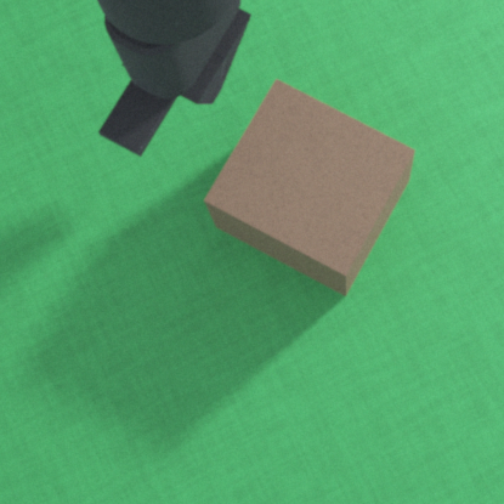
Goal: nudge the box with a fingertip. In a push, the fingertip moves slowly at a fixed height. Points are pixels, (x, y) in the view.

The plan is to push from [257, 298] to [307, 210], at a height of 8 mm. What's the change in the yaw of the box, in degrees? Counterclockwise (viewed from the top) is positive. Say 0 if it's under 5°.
0

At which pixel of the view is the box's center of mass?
[311, 190]
